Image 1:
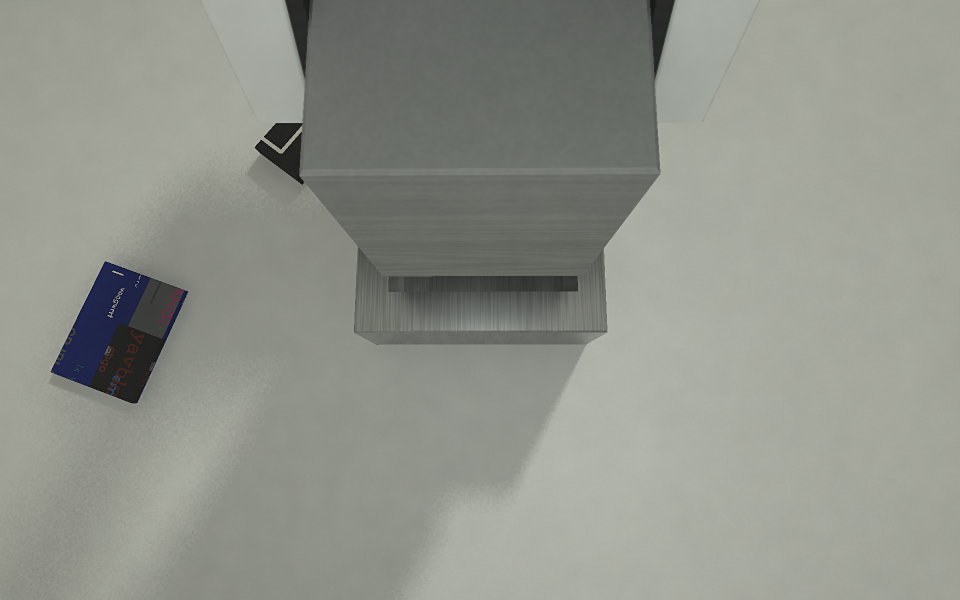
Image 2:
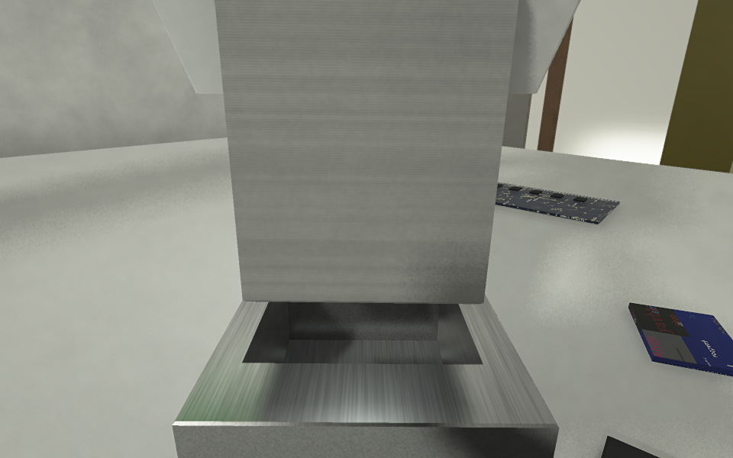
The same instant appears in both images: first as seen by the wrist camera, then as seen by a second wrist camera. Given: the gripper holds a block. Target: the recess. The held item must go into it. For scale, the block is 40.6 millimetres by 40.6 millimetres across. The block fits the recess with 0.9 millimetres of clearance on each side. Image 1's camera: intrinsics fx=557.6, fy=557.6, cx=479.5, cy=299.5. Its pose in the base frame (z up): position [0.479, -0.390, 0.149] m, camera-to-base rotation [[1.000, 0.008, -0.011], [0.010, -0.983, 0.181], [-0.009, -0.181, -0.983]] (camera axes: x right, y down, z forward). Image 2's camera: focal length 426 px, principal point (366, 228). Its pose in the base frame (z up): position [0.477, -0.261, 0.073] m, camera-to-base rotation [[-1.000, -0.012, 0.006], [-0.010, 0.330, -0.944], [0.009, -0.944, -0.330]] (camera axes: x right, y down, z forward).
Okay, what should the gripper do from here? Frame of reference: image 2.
It's lined up and straight, so slide it straight in.
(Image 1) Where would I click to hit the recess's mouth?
(482, 201)
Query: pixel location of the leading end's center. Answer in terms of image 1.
(482, 182)
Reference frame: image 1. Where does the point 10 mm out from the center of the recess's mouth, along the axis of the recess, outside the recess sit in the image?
(482, 184)
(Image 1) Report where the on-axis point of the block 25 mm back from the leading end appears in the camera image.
(481, 124)
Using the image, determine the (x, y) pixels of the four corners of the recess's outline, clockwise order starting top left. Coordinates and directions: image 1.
(393, 116), (572, 115), (578, 291), (388, 291)
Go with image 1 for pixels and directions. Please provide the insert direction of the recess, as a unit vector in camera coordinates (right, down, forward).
[0.01, 0.18, 0.98]
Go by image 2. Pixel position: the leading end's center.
(363, 257)
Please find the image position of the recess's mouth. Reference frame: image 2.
(363, 303)
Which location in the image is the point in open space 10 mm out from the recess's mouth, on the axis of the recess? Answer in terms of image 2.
(363, 262)
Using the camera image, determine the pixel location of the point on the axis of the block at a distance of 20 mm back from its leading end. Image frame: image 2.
(364, 164)
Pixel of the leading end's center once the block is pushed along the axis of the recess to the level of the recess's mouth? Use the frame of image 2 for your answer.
(363, 303)
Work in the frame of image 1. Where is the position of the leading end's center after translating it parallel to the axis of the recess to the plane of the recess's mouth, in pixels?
(482, 201)
